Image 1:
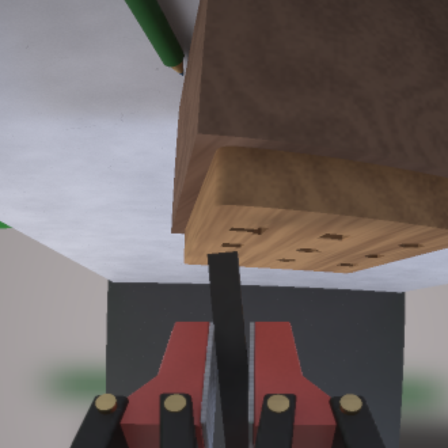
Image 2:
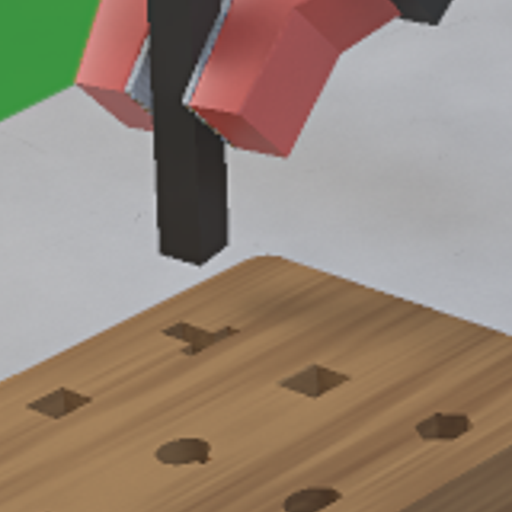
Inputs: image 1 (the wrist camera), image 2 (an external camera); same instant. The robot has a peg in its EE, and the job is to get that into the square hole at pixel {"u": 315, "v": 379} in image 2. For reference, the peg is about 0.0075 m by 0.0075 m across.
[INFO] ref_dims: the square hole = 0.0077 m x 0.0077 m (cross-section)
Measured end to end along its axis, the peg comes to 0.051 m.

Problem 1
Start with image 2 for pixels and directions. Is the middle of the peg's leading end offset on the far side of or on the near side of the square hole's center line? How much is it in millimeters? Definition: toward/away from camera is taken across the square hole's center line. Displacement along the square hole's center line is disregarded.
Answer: far side, 31.3 mm
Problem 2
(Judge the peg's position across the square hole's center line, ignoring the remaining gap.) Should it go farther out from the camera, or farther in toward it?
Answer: Farther in toward the camera, 31.3 mm.
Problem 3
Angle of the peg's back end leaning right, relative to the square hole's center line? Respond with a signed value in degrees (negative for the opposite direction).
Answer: 4
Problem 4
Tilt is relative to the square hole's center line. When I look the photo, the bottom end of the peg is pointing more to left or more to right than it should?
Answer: left
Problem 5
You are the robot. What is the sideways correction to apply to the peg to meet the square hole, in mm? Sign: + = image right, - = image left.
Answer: +15.3 mm
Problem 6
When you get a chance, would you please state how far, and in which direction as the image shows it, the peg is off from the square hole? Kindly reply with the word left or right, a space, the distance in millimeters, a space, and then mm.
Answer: left 15.3 mm
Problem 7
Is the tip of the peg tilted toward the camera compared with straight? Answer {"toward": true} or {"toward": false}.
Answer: {"toward": false}
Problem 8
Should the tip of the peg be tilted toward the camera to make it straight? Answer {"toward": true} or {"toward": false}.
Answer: {"toward": true}
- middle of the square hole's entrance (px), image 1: (334, 237)
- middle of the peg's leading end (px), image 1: (223, 254)
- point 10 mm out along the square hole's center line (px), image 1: (334, 271)
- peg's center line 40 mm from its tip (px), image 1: (237, 408)
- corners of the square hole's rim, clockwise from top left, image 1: (317, 238), (326, 233), (351, 236), (341, 240)
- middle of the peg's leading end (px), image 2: (194, 249)
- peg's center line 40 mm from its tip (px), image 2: (184, 15)
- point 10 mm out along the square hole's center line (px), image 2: (308, 318)
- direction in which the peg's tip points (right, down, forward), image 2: [-0.08, 0.89, 0.46]
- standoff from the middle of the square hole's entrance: 8.6 mm
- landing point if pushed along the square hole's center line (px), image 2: (200, 300)
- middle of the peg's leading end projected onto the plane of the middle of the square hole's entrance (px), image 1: (224, 221)
